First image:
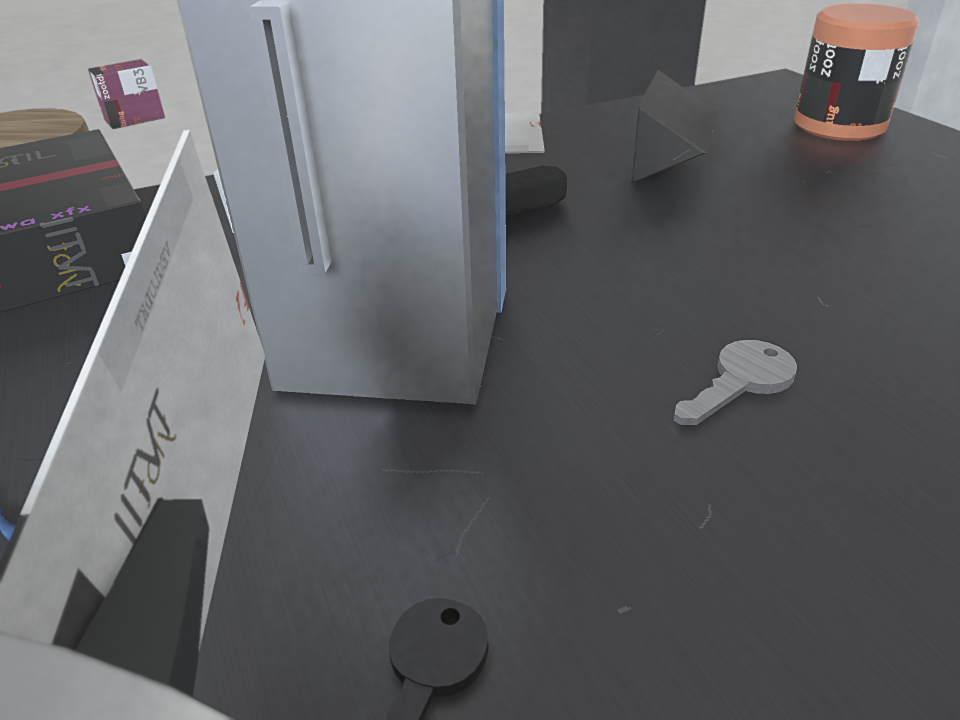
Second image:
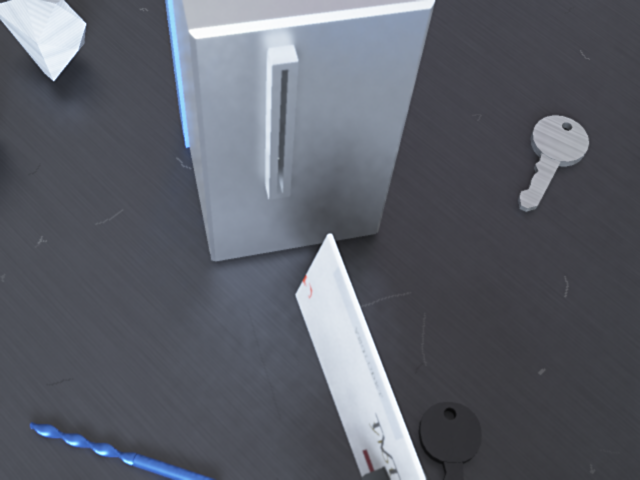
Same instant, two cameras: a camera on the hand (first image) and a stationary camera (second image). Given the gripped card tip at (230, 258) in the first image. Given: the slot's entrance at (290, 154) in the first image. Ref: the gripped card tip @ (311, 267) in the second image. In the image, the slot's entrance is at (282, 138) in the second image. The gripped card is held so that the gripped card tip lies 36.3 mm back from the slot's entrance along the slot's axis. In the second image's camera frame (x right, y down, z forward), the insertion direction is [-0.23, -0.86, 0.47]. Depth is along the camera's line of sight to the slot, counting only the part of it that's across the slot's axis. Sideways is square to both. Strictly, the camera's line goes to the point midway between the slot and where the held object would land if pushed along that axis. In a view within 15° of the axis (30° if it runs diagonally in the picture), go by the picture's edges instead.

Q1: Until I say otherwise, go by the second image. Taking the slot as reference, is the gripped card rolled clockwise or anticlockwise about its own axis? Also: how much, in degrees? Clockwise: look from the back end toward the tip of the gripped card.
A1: clockwise, 2°
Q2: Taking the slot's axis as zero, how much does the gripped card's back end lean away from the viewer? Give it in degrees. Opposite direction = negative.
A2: 14
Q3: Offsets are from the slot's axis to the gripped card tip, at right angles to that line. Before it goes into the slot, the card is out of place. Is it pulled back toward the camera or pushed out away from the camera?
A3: Pushed out
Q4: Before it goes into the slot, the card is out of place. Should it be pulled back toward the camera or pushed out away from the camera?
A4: Pulled back
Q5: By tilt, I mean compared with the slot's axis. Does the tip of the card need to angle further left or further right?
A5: Further right
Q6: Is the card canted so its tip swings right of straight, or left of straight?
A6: Left
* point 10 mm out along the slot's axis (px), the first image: (274, 172)
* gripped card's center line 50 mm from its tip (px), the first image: (160, 495)
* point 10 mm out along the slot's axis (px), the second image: (289, 169)
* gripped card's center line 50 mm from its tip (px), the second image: (383, 460)
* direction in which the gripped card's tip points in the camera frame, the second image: [-0.34, -0.91, 0.24]
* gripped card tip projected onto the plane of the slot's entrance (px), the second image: (281, 150)
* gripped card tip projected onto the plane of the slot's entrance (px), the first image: (295, 178)
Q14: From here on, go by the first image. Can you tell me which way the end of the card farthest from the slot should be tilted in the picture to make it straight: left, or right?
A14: Left
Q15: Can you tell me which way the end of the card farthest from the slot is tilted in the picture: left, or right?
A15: Right
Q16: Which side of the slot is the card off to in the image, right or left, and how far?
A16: Right, 4.0 mm
